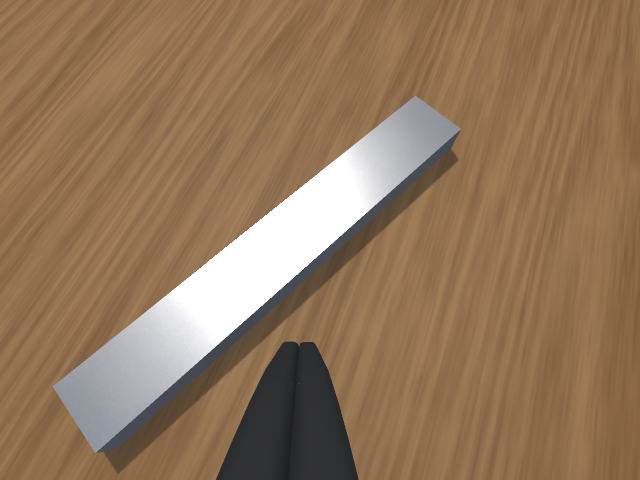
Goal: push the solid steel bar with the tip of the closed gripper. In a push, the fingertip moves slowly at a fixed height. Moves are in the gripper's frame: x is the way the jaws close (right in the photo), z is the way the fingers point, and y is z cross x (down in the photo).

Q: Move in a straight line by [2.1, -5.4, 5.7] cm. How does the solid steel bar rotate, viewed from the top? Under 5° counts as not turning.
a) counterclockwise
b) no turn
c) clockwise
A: a

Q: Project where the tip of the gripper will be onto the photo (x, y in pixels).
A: [360, 149]

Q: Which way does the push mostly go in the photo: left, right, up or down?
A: up

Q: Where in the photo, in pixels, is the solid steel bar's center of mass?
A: [288, 245]
